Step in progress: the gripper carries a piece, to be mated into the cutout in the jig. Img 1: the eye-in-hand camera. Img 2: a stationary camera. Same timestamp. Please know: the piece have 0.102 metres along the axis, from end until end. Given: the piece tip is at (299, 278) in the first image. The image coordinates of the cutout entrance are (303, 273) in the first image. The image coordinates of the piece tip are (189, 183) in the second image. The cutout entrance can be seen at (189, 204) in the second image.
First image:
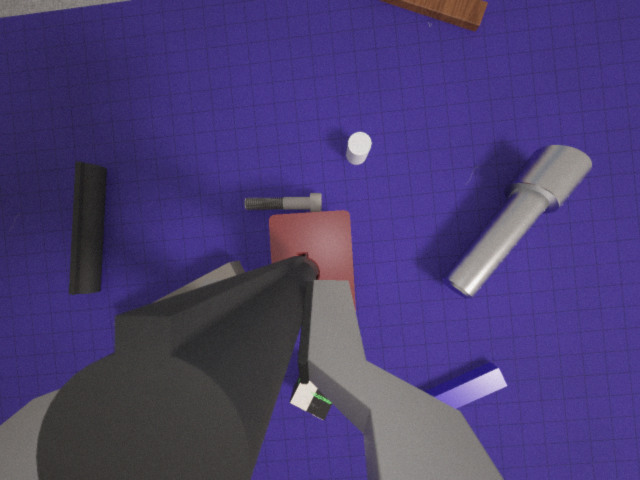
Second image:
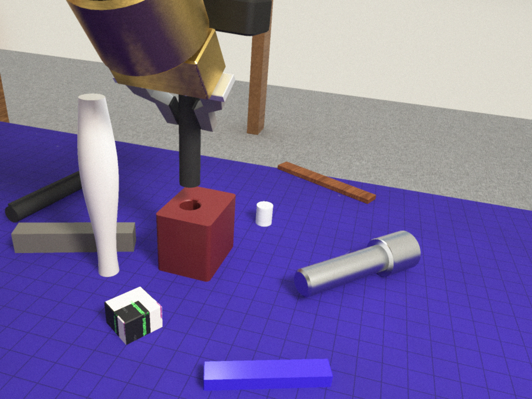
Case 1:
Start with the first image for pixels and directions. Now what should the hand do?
Twist the piece 4° counterclockwise, as seen from its back end. Then push it straight in.
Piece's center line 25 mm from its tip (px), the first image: (291, 286)
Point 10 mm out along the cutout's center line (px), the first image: (301, 275)
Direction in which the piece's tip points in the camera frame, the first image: [0.03, 0.00, 1.00]
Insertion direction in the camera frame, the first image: [0.03, 0.00, 1.00]
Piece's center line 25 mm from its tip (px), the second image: (189, 155)
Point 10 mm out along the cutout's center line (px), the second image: (189, 194)
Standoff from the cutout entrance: 20.3 mm
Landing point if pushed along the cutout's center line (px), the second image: (189, 204)
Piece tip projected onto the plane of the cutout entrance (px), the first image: (303, 273)
